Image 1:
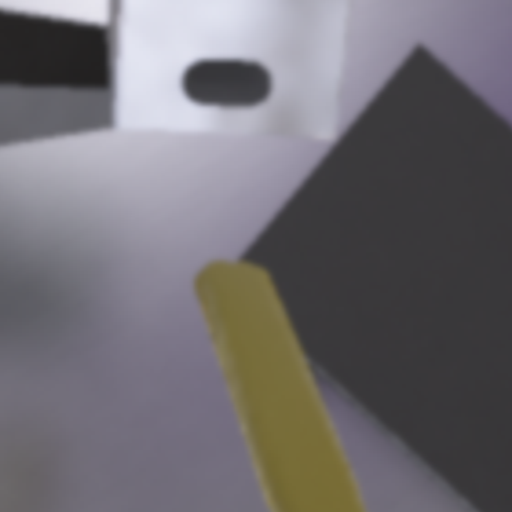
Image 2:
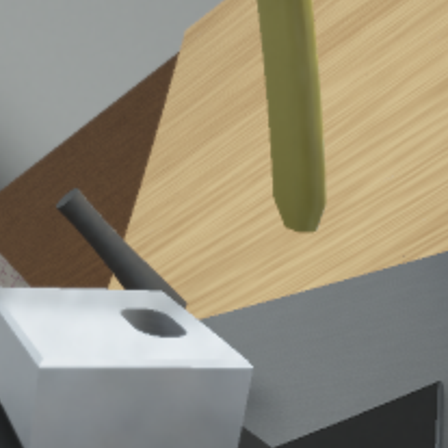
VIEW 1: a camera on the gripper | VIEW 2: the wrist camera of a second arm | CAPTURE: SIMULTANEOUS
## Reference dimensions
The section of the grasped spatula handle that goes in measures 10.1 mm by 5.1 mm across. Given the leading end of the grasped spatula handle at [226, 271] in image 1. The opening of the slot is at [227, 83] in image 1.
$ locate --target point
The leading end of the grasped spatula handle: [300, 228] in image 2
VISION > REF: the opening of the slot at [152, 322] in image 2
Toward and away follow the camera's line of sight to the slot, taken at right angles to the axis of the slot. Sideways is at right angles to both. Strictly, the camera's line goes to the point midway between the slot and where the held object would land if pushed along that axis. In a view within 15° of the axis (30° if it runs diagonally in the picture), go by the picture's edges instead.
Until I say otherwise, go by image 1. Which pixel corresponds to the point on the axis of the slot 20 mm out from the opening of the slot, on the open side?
[241, 157]

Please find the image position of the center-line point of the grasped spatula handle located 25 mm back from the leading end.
[261, 358]

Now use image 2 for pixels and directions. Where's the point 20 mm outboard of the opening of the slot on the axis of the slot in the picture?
[170, 171]

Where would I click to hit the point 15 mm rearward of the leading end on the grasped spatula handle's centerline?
[294, 117]

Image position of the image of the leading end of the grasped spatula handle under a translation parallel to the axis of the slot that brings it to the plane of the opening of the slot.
[285, 324]

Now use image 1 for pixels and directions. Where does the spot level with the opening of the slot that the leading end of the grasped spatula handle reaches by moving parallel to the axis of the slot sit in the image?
[218, 217]

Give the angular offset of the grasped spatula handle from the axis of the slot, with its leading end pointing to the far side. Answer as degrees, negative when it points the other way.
8

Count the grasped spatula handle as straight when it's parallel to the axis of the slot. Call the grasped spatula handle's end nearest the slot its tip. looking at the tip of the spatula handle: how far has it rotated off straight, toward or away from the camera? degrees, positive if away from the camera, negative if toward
+8°

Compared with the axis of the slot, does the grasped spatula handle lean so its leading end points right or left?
Left

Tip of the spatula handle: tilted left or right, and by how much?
Left by 6°

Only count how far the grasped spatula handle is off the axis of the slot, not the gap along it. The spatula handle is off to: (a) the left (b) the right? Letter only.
a

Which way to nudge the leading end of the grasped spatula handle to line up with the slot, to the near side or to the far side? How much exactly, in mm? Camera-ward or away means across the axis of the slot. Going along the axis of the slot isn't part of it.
20.6 mm to the near side

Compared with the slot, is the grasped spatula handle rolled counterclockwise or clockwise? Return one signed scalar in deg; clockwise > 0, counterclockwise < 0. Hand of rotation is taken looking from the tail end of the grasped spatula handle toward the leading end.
1
